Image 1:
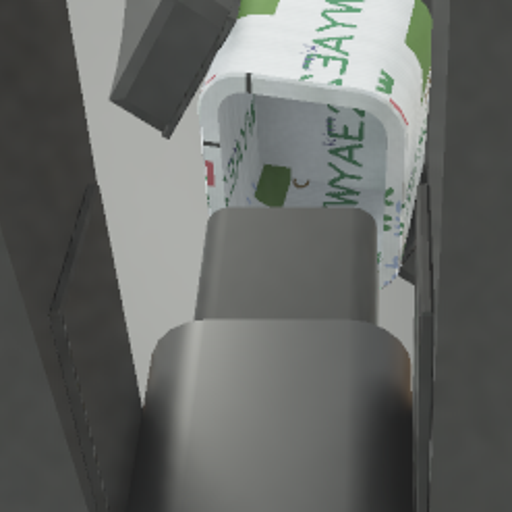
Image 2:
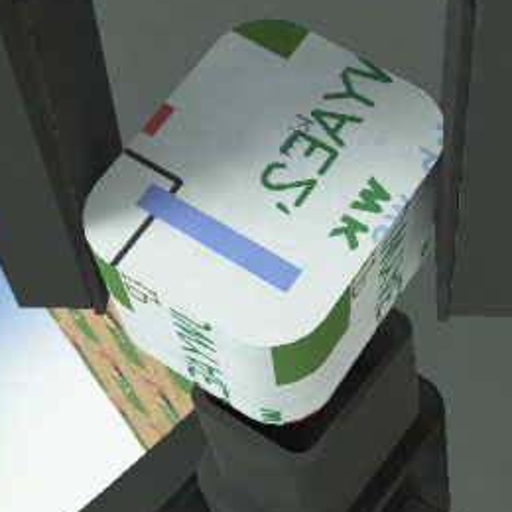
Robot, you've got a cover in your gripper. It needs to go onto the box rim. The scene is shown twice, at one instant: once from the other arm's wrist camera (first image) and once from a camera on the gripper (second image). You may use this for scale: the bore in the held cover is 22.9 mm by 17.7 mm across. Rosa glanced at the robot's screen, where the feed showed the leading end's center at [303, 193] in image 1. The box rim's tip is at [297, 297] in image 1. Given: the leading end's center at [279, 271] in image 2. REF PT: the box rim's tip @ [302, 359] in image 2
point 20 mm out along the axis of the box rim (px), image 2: [276, 250]
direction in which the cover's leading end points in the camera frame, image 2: [-0.01, 0.44, 0.90]
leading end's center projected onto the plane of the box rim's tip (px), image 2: [301, 360]
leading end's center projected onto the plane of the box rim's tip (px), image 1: [296, 296]
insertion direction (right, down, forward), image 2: [0.08, 0.57, 0.82]
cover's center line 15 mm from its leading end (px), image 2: [270, 191]
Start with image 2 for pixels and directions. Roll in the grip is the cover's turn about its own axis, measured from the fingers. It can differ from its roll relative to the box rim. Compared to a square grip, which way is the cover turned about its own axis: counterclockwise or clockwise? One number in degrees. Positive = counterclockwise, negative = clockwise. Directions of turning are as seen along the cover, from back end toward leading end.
-31.0
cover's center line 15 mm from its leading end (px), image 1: [329, 105]
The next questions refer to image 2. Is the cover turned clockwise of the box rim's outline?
No.
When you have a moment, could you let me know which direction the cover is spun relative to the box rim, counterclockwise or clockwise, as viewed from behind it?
Counterclockwise
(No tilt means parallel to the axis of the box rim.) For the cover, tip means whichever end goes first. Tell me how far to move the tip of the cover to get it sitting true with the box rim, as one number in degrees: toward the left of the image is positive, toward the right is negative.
-3.1°
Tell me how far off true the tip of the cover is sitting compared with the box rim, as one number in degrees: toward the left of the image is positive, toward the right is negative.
3.1°
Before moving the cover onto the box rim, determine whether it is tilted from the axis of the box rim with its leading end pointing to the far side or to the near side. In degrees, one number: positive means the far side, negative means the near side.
9.6
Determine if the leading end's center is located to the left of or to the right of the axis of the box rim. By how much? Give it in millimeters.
left, 0.1 mm
